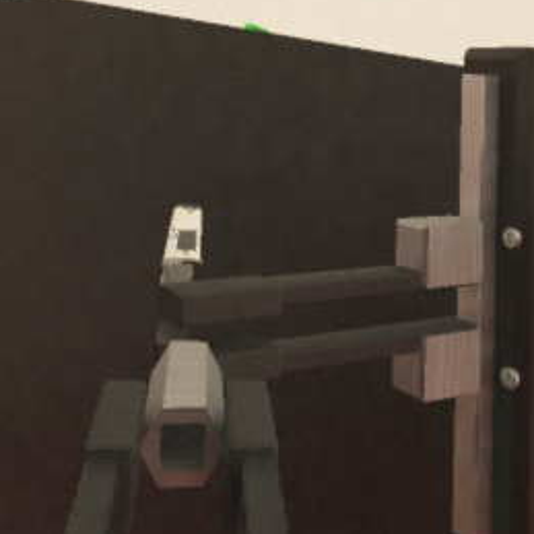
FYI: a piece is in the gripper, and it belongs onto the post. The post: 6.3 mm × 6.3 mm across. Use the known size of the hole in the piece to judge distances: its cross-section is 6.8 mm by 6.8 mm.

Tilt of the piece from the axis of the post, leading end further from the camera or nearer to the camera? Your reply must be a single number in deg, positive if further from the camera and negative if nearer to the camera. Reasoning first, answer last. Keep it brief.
If it were straight, the piece would be seen about 17° from end-on
It's seen about 17° from end-on
Its back end leans 17 - 17 = 0°
Answer: 0

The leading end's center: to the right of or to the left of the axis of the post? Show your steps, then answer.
Leading end at (186, 372), post at (171, 357)
Gap along the axis ≈ 7.8 mm
Pushed straight on, it lands at (187, 359)
Its miss has a component of 16.4 px to the right
Scale that way ≈ 5.19 px/mm
Offset = 16.4 / 5.19 = 3.2 mm
Answer: right

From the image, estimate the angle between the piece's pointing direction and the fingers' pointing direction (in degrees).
2

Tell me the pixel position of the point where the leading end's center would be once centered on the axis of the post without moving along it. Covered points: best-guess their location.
(169, 369)

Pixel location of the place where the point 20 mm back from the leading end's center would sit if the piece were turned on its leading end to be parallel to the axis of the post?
(184, 410)

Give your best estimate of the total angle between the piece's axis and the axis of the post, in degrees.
0
